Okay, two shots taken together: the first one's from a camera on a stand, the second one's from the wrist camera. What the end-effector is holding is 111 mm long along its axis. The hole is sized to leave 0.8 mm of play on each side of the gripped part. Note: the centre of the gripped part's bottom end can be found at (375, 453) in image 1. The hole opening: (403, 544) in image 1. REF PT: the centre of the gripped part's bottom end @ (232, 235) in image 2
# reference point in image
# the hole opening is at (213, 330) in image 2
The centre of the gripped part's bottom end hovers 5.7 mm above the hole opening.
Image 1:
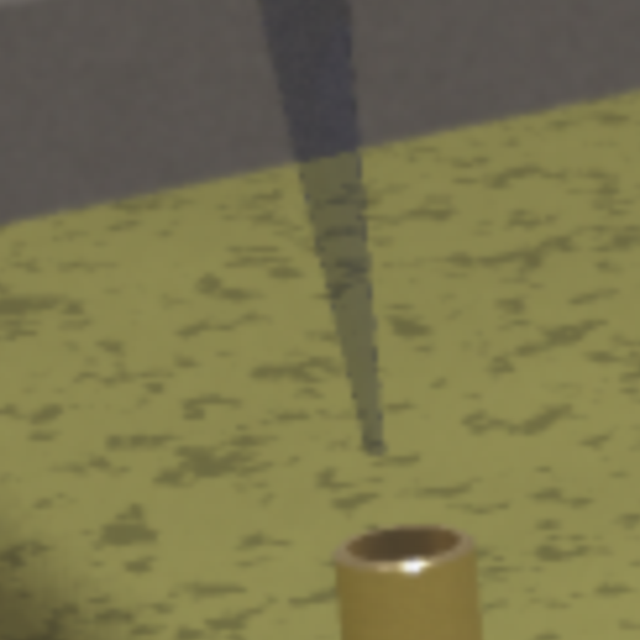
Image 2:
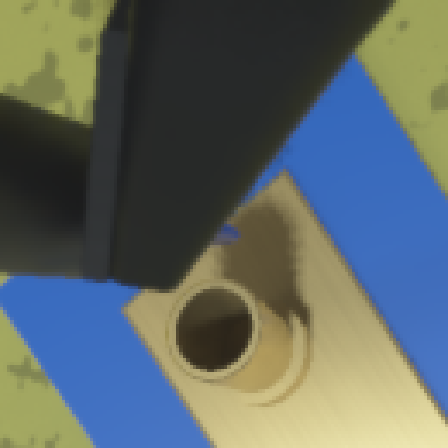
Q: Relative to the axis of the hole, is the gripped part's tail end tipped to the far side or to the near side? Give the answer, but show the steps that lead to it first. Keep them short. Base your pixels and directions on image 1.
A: If it were straight, the gripped part would be seen about 74° from end-on
It's seen about 68° from end-on
Its tail end leans 74 - 68 = 6° to the near side, so its leading end points to the far side
Answer: Near side

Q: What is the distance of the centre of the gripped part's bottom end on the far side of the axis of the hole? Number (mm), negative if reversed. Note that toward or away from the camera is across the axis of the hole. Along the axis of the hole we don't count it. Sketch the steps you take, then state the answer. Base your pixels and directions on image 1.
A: Leading end at (375, 453), hole at (403, 544)
Gap along the axis ≈ 5.7 mm
Pushed straight in, it lands at (381, 511)
Its miss has a component of 34.3 px to the far side
Scale that way ≈ 3.14 px/mm
Offset = 34.3 / 3.14 = 10.9 mm
Answer: 10.9

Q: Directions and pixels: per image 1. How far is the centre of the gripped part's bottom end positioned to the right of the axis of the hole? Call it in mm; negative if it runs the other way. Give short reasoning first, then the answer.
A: Leading end at (375, 453), hole at (403, 544)
Gap along the axis ≈ 5.7 mm
Pushed straight in, it lands at (381, 511)
Its miss has a component of 19.4 px left
Scale that way ≈ 10.75 px/mm
Offset = 19.4 / 10.75 = 1.8 mm
Answer: -1.8

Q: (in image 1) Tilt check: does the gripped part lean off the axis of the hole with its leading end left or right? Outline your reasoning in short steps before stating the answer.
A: Leading end at (375, 453)
30 mm back along its center line: (327, 153)
If it were straight, that would be at (346, 141)
The difference has a component of 19.6 px left
At about 10.91 px/mm, that's 19.6 / 10.91 = 1.8 mm
Its tail end leans asin(1.8 / 30) = 3° that way, so its leading end points right
Answer: Right
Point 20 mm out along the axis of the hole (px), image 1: (384, 335)
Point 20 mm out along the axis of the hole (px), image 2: (191, 318)
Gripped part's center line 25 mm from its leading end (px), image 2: (183, 225)
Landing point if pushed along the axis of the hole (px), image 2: (237, 241)

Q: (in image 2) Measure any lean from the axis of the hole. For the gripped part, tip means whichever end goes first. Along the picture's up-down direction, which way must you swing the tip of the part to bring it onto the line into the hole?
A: Downward

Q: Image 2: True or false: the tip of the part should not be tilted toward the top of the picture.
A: True
